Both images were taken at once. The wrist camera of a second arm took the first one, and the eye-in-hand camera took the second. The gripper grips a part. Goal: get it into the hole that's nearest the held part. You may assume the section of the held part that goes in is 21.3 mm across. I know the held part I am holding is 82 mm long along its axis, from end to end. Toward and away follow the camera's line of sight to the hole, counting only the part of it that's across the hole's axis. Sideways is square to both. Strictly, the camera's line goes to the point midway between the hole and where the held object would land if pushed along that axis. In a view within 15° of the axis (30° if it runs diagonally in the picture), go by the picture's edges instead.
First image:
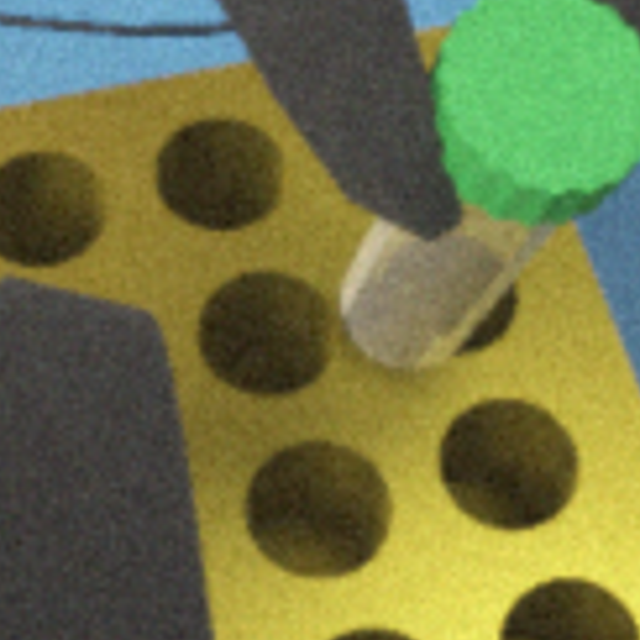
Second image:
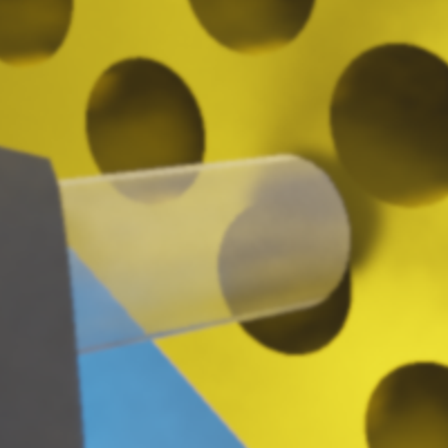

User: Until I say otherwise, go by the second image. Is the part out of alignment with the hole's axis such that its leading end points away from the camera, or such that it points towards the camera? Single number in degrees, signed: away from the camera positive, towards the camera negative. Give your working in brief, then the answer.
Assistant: Leading end at (294, 230)
30 mm back along its center line: (143, 255)
If it were straight, that would be at (171, 282)
The difference has a component of 17.9 px away from the camera
At about 6.12 px/mm, that's 17.9 / 6.12 = 2.9 mm
Its back end leans asin(2.9 / 30) = 6° that way, so its leading end points towards the camera
=> -6
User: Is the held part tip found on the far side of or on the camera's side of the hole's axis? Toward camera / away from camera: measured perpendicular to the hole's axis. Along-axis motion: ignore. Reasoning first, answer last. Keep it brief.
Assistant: The second image: leading end at (294, 230), hole at (283, 278)
The first image: leading end at (405, 306), hole at (450, 293)
Let g be the gap along the axis, d the offset away from the second image's camera, and s the offset downward in the second image
s ≈ -5.5 mm
In the second image it looks -4.2 mm out along the axis: 0.58 g + 0.82 d + 0.02 s = -4.2
In the first image it looks -6.2 mm across the axis (right is positive): 0.99 d - 0.17 s = -6.2
Solving: g = 3.1 mm, d = -7.2 mm
=> Camera's side
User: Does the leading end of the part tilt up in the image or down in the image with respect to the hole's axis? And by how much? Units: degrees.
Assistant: Down, 9°
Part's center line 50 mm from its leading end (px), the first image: (482, 190)
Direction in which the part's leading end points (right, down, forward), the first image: [-0.09, 0.35, 0.93]
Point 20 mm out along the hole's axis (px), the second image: (205, 314)
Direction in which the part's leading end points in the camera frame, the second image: [0.72, 0.00, 0.70]
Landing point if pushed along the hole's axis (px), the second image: (305, 226)
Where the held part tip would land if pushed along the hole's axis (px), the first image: (403, 315)
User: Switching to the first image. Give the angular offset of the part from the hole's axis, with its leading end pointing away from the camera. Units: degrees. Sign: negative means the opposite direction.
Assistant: +8
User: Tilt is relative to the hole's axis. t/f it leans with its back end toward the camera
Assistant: true
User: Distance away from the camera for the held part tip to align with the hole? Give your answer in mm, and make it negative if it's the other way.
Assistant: +6.5
